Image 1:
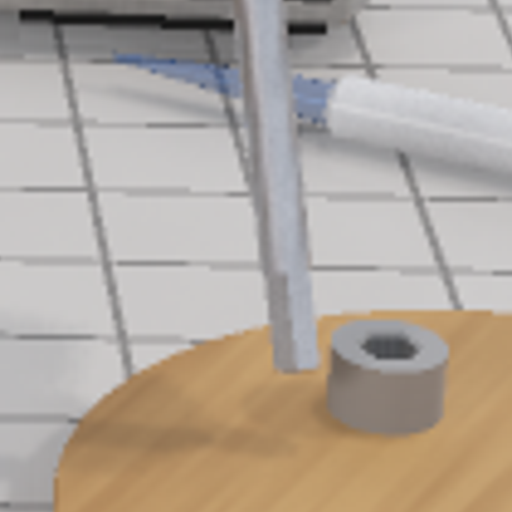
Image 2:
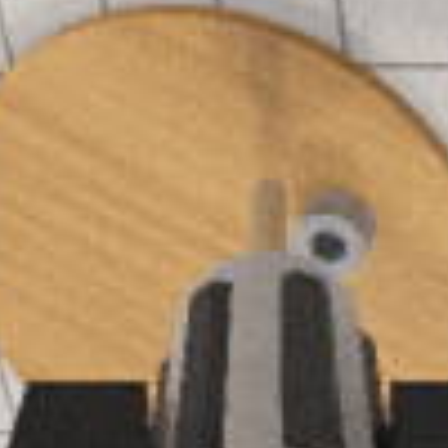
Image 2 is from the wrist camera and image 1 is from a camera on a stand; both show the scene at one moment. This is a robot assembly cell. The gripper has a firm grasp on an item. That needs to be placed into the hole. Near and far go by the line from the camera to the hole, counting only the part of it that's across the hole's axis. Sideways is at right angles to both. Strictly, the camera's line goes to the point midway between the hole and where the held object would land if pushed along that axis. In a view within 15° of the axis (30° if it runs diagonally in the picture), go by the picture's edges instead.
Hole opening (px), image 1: (389, 345)
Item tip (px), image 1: (297, 369)
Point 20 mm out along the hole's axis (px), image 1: (405, 163)
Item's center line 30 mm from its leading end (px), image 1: (264, 67)
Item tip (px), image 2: (268, 190)
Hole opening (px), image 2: (327, 248)
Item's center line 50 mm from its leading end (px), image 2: (268, 343)
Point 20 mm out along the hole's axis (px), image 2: (289, 324)
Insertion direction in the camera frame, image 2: [0.29, -0.48, 0.83]
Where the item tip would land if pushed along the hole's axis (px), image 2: (270, 187)
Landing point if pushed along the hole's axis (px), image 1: (297, 376)

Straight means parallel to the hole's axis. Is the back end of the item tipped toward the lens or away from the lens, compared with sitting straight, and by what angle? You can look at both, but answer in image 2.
Toward the lens, 16°

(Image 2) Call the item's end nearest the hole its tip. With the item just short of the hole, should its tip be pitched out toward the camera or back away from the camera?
Out toward the camera

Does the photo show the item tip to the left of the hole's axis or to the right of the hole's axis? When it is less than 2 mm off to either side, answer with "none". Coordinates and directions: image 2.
Left

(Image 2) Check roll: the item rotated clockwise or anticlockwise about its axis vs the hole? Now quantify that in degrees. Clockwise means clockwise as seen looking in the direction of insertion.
Hard to tell from this view: probably between 8° anticlockwise and 39° anticlockwise. I'd look again from closer, or from another side.

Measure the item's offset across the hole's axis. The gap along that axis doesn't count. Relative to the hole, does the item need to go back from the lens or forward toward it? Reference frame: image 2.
Back from the lens, 4.5 mm.

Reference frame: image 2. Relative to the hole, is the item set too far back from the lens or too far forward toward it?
Too far forward toward the lens, 4.5 mm.

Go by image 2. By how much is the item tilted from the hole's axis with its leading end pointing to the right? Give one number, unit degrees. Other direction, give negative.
-11

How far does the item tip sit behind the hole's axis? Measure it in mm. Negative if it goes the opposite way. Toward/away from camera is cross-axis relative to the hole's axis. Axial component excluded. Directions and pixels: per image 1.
-8.9

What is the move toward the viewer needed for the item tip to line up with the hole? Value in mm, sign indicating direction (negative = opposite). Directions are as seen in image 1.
-8.9
